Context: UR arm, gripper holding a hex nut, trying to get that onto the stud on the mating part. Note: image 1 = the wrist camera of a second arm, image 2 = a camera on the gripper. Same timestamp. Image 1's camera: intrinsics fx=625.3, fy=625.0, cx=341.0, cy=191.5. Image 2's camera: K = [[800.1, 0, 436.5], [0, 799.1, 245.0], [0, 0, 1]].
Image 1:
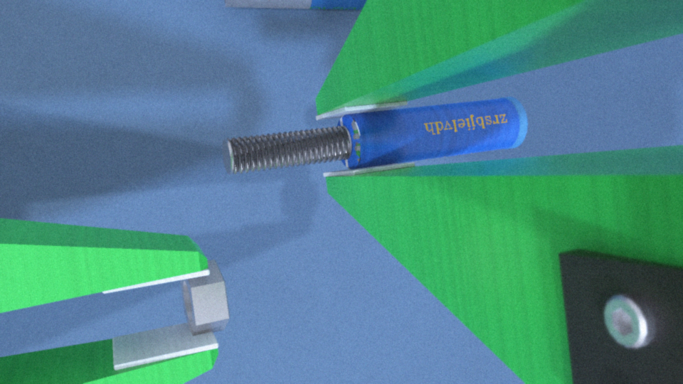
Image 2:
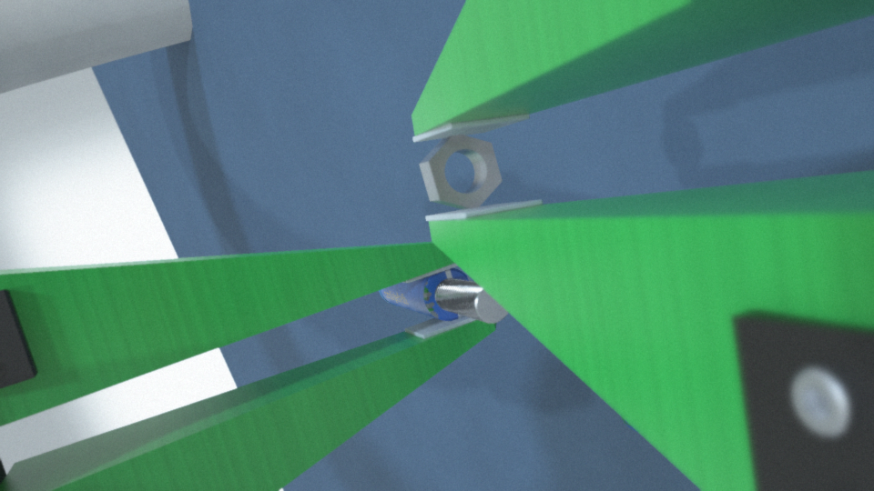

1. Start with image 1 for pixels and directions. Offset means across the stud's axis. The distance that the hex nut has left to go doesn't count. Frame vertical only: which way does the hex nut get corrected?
Toward the top

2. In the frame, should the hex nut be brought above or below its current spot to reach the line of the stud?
Above
